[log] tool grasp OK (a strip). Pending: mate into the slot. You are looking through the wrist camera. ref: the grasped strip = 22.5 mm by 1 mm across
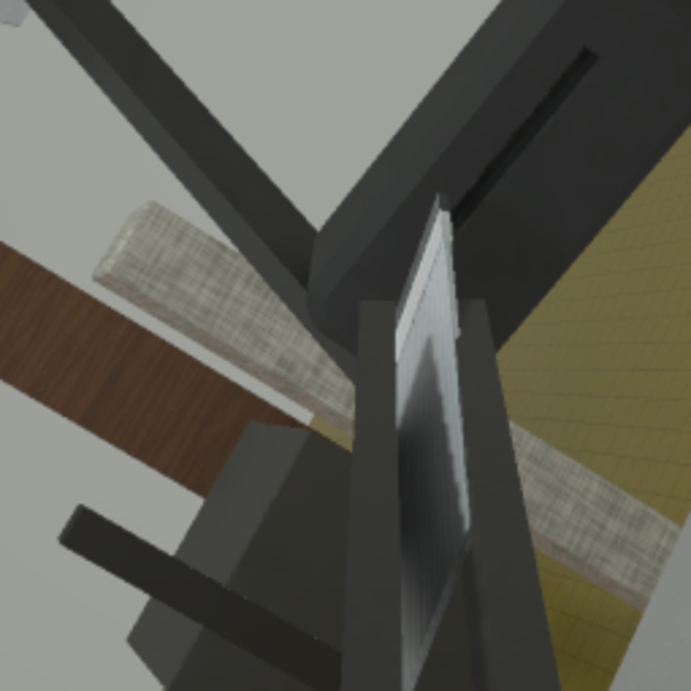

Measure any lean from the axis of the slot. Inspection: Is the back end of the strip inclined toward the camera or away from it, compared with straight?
The back end is inclined 4° away from the camera.
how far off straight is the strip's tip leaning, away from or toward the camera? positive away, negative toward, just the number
-4°
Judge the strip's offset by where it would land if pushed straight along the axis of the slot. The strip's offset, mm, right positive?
-12.8 mm
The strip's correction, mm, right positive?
12.8 mm
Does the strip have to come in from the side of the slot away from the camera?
Yes
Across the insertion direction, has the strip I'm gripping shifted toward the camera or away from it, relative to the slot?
It has shifted away from the camera.
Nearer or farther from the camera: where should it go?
nearer
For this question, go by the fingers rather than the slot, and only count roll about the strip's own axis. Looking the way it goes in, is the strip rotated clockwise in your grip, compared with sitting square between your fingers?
Yes
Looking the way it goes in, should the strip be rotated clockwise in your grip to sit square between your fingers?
No
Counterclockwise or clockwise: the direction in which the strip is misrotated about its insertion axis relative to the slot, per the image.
counterclockwise
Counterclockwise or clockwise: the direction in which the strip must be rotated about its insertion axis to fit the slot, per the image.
clockwise
